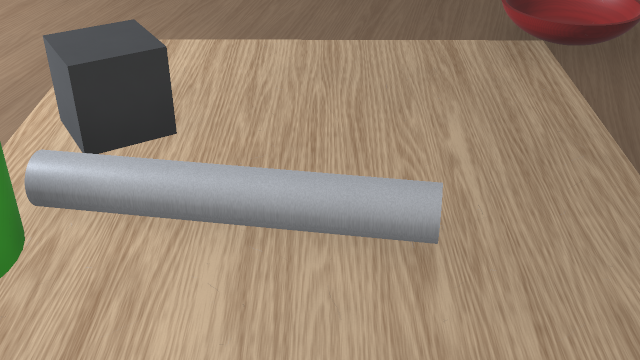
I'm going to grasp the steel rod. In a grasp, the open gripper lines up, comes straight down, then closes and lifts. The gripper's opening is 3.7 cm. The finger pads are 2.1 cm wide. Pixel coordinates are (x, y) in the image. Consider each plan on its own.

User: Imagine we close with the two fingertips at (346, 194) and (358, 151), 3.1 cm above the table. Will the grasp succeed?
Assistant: No.

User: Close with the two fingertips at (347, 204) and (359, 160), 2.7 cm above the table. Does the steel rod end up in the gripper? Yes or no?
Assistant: No

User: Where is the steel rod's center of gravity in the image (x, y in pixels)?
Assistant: (232, 194)
